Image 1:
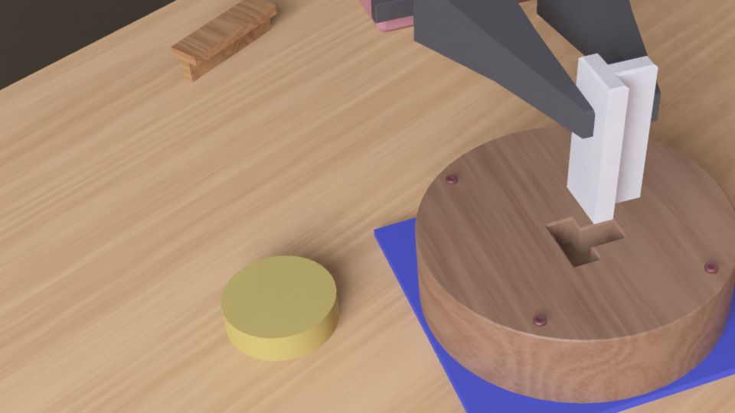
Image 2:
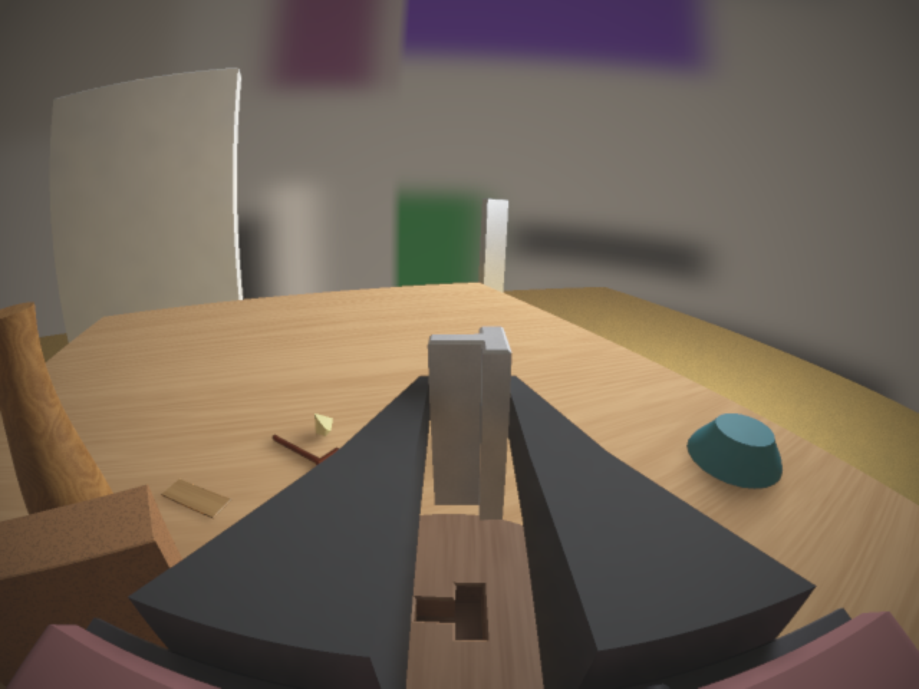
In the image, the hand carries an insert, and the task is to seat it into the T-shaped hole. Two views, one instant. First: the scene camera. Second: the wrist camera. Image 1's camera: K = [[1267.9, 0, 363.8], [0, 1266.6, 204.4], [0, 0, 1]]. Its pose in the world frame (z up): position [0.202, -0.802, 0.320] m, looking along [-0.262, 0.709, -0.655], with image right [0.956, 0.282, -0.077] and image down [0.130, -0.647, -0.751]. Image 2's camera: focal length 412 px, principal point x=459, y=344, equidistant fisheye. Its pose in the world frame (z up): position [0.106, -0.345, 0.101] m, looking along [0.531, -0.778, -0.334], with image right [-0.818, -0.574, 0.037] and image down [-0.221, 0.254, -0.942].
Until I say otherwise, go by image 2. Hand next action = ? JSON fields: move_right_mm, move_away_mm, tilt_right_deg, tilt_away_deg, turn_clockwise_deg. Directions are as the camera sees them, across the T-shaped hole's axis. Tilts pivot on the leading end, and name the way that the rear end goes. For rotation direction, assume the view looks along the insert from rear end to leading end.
{"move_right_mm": -4.2, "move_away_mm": -21.6, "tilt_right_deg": 3, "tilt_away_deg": 0, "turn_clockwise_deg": 0}

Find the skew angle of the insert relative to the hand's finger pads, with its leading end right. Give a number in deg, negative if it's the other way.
0

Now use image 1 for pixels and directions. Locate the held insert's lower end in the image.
x=607, y=200

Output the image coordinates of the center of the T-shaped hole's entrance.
x=590, y=236

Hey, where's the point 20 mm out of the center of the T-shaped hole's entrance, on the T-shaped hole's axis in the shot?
x=592, y=199

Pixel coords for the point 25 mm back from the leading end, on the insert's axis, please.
x=613, y=147

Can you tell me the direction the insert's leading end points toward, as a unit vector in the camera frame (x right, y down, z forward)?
[0.03, 0.76, 0.65]

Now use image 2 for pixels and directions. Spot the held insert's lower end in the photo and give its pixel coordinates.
x=467, y=500

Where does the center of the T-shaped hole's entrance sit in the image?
x=449, y=610

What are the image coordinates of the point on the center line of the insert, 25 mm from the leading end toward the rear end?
x=467, y=441

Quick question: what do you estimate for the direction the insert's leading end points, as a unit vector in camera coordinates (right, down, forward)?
[0.01, 0.94, 0.33]

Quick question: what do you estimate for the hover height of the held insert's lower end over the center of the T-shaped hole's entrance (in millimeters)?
38 mm

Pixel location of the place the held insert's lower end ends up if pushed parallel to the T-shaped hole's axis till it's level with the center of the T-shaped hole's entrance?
x=463, y=568

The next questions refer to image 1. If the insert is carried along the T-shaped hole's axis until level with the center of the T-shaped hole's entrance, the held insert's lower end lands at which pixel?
x=602, y=273
